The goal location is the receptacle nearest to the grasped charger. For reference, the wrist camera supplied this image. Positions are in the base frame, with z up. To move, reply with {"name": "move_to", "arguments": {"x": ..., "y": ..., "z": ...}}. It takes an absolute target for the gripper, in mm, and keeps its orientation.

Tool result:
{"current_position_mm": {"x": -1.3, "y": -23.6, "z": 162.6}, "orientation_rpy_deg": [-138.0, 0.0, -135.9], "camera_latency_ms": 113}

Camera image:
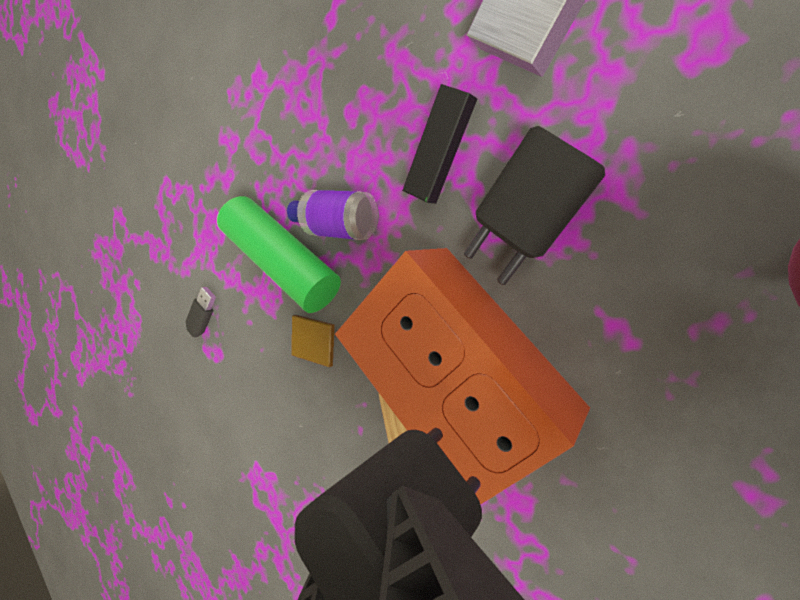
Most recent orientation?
[-138.0, 0.0, -135.9]

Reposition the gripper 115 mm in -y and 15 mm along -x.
{"name": "move_to", "arguments": {"x": -16.3, "y": -138.6, "z": 162.6}}
